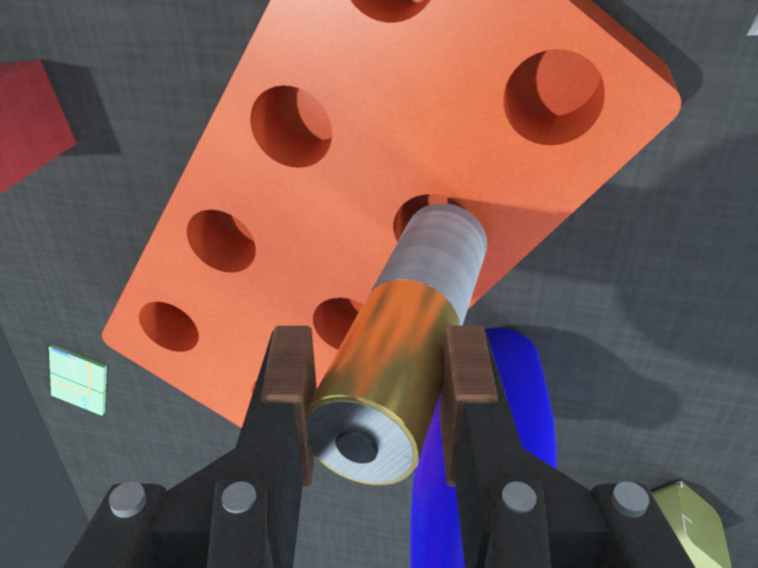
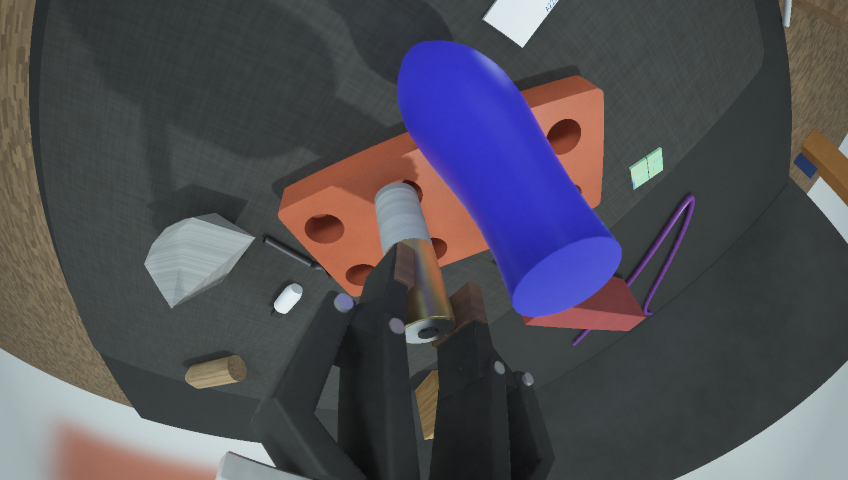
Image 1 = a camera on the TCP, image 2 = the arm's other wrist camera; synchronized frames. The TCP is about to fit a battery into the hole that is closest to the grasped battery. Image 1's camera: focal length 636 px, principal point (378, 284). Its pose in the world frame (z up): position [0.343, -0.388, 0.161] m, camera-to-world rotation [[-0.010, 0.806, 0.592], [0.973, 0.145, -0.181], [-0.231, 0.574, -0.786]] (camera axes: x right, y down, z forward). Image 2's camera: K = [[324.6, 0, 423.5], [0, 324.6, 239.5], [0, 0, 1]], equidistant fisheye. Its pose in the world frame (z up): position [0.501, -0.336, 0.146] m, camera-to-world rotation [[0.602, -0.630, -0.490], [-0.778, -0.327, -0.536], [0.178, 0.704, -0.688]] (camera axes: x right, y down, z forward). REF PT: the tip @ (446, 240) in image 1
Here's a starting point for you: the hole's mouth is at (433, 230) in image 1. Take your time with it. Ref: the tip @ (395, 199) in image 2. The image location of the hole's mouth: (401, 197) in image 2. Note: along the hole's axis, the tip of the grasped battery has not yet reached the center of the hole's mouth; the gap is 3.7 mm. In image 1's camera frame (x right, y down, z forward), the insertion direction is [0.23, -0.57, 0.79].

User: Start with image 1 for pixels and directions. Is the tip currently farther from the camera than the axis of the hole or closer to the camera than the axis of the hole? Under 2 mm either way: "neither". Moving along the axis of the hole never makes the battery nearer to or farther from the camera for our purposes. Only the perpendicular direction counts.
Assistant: neither
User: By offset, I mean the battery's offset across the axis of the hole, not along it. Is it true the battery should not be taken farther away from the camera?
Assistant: No
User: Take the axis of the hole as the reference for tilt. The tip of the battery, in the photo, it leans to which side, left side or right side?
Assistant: right
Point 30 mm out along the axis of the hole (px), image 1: (411, 299)
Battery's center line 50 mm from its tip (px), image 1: (391, 366)
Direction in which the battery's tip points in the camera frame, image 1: [0.29, -0.54, 0.79]
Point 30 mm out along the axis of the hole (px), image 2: (410, 240)
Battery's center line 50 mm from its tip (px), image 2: (416, 285)
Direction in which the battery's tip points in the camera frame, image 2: [-0.21, -0.74, 0.64]
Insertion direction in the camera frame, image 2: [-0.18, -0.70, 0.69]
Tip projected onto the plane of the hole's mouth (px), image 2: (395, 194)
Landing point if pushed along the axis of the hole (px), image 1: (448, 232)
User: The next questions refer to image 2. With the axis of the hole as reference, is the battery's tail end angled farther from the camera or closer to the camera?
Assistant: Farther
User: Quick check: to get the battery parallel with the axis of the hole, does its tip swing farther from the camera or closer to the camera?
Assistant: Farther
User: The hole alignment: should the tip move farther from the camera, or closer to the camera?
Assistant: Farther
